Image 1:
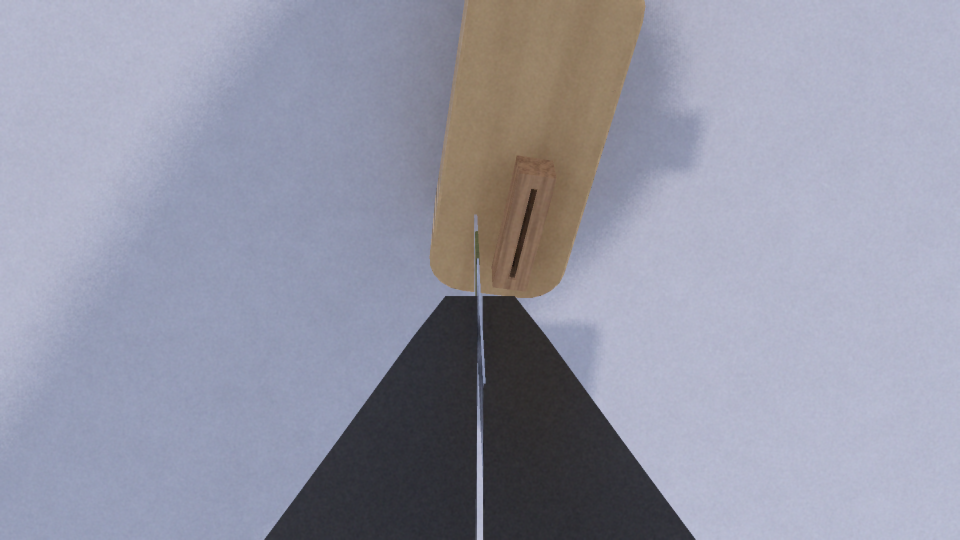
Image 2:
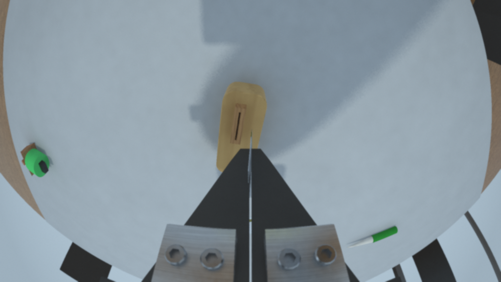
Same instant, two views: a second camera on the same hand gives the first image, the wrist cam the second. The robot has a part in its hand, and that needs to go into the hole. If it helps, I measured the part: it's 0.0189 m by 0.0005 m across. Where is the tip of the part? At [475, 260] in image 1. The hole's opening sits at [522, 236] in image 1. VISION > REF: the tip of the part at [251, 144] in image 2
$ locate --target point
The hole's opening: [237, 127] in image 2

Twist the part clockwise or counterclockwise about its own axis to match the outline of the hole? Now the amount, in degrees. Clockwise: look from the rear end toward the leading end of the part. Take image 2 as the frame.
10° clockwise
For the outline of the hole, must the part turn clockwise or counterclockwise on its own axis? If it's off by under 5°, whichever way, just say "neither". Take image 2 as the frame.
clockwise
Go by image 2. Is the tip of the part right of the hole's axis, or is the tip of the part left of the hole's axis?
right
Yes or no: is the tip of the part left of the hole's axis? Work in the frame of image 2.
no
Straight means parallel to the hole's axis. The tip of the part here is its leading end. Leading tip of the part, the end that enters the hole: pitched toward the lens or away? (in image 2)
Away
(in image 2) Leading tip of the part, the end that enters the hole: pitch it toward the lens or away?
Toward the lens
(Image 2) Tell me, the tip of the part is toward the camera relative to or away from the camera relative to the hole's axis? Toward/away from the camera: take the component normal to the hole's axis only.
away
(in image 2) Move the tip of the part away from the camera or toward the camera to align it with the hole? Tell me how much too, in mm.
3.4 mm toward
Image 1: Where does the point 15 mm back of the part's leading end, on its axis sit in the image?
[479, 329]
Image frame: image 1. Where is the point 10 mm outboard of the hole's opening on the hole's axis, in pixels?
[526, 269]
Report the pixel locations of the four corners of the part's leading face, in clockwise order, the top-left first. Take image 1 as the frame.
[474, 216], [477, 216], [477, 298], [474, 299]
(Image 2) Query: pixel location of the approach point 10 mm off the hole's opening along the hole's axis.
[236, 135]
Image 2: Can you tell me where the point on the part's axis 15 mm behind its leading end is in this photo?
[250, 158]
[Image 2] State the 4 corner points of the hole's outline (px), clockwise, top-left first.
[239, 112], [240, 112], [236, 140], [234, 140]
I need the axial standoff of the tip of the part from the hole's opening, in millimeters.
13.0
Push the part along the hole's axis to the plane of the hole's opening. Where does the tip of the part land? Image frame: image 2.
[251, 132]
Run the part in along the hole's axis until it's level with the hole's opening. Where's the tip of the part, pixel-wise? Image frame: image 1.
[475, 217]
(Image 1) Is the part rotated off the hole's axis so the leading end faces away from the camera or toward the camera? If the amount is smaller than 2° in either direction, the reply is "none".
toward
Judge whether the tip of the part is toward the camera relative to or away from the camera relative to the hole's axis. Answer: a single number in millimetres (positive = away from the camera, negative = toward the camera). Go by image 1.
-4.6
